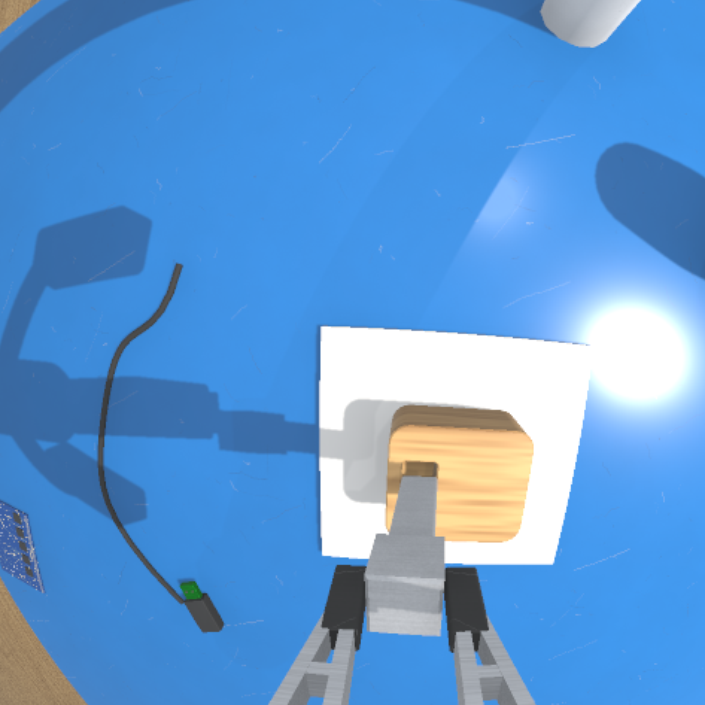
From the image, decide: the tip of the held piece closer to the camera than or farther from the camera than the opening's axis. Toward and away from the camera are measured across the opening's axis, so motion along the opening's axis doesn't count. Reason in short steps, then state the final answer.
Tip at (419, 491), opening at (418, 478)
Gap along the axis ≈ 11.3 mm
Pushed straight in, it lands at (418, 480)
Its miss has a component of 2.5 px farther from the camera
Scale that way ≈ 2.08 px/mm
Offset = 2.5 / 2.08 = 1.2 mm
Final answer: Farther
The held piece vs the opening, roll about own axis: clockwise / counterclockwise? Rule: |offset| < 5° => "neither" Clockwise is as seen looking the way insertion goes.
neither
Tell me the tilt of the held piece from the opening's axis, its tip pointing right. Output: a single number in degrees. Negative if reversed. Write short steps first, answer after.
Tip at (419, 491)
50 mm back along its center line: (410, 558)
If it were straight, that would be at (422, 560)
The difference has a component of 11.6 px left
At about 3.22 px/mm, that's 11.6 / 3.22 = 3.6 mm
Its back end leans asin(3.6 / 50) = 4° that way, so its tip points right
Final answer: +4
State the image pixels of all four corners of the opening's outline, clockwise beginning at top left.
(402, 461), (437, 463), (434, 494), (400, 492)
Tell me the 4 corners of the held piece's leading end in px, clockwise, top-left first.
(403, 476), (435, 478), (434, 506), (403, 505)
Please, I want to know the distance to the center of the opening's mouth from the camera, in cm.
19.1 cm
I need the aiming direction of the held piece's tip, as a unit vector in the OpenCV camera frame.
[0.09, -0.27, 0.96]
